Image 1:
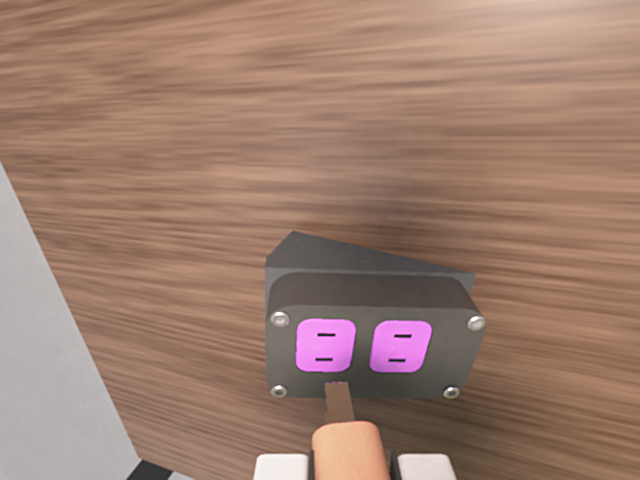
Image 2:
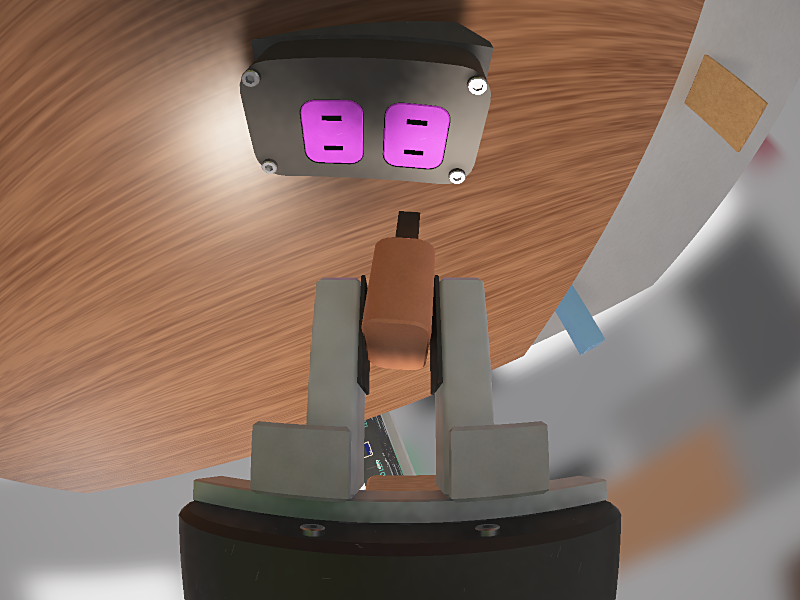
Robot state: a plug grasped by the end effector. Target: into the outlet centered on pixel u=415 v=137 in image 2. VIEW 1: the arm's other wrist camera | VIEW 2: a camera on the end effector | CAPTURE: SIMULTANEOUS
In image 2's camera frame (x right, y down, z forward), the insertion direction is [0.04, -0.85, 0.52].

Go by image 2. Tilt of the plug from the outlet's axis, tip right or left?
right
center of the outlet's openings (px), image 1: (325, 347)
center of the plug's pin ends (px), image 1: (335, 398)
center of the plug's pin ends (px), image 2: (409, 227)
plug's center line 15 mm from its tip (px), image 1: (343, 450)

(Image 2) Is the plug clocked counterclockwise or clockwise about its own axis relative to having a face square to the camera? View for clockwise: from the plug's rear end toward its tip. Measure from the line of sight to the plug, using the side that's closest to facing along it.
counterclockwise
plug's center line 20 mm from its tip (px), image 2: (403, 280)
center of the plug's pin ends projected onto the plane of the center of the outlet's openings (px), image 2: (411, 165)
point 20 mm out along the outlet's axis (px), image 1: (328, 392)
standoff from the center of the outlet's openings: 31.5 mm
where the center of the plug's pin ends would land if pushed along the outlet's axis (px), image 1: (328, 322)
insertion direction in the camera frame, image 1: [-0.04, -0.49, 0.87]
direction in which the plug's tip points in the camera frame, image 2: [0.09, -0.85, 0.52]
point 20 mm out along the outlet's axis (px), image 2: (414, 172)

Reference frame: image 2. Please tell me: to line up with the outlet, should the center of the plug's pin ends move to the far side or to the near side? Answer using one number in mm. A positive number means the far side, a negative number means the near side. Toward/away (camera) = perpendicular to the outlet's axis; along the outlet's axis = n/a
-12.2

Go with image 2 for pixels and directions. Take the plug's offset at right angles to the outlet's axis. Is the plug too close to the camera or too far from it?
Too far
